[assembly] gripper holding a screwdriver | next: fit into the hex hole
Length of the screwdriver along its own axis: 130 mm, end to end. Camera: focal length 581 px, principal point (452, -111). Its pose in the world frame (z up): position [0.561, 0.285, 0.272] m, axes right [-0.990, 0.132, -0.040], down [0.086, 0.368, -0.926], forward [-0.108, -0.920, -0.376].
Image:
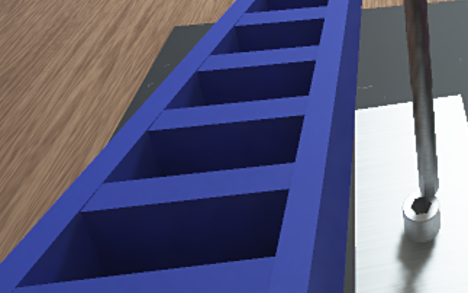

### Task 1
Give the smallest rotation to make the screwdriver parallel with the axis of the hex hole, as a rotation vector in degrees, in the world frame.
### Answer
[0, 0, 0]
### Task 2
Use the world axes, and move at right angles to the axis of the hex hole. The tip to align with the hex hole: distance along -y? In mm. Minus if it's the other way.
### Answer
-5
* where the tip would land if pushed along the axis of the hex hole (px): (429, 190)
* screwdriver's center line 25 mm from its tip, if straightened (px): (425, 132)
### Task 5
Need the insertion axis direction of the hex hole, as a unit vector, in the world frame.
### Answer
[0.00, 0.00, -1.00]
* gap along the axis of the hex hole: 0 mm
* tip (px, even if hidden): (429, 190)
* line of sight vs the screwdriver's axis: 41 degrees
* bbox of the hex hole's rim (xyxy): [410, 196, 431, 214]
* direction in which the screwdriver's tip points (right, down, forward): [0.04, 0.93, 0.38]
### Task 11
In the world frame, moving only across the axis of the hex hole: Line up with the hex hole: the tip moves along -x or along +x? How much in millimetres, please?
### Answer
3 mm +x
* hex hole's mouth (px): (420, 205)
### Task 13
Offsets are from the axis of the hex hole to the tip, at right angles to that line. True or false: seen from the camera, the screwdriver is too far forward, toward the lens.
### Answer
False
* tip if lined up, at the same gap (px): (420, 205)
